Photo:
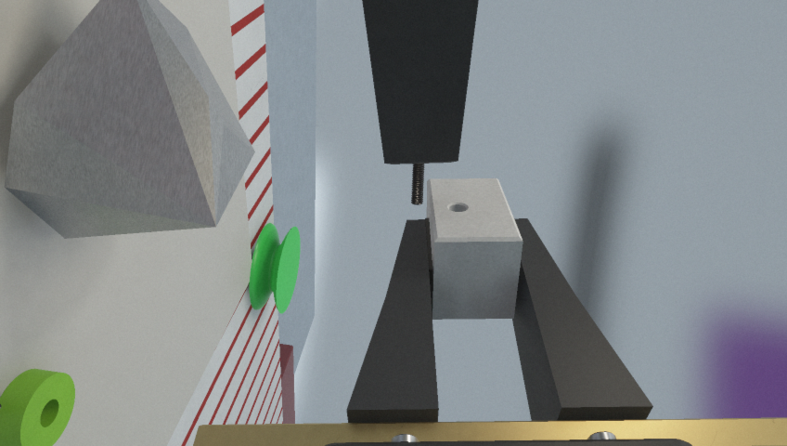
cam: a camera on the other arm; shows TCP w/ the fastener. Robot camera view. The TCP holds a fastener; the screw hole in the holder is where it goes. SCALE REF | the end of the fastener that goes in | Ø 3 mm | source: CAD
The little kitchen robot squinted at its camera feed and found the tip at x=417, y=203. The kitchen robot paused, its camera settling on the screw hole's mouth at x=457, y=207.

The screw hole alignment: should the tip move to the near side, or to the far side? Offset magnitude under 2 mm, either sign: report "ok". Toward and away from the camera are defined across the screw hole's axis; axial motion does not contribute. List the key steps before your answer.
Tip at x=417, y=203, screw hole at x=457, y=207
Gap along the axis ≈ 0.3 mm
Pushed straight in, it lands at x=416, y=204
Its miss has a component of 1.5 px to the far side
Scale that way ≈ 1.83 px/mm
Offset = 1.5 / 1.83 = 0.8 mm
=> ok
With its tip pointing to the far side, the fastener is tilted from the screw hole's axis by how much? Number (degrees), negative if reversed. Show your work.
Tip at x=417, y=203
10 mm back along its center line: x=418, y=163
If it were straight, that would be at x=417, y=165
The difference has a component of 2.1 px to the far side
At about 1.62 px/mm, that's 2.1 / 1.62 = 1.3 mm
Its tail end leans asin(1.3 / 10) = 7° that way, so its tip points to the near side
=> -7
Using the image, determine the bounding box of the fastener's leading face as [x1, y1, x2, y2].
[410, 201, 423, 205]
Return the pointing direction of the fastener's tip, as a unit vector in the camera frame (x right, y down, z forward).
[-0.03, 0.93, 0.37]
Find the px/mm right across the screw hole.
4.1
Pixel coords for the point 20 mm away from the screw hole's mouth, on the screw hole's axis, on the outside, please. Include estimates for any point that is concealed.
x=461, y=128
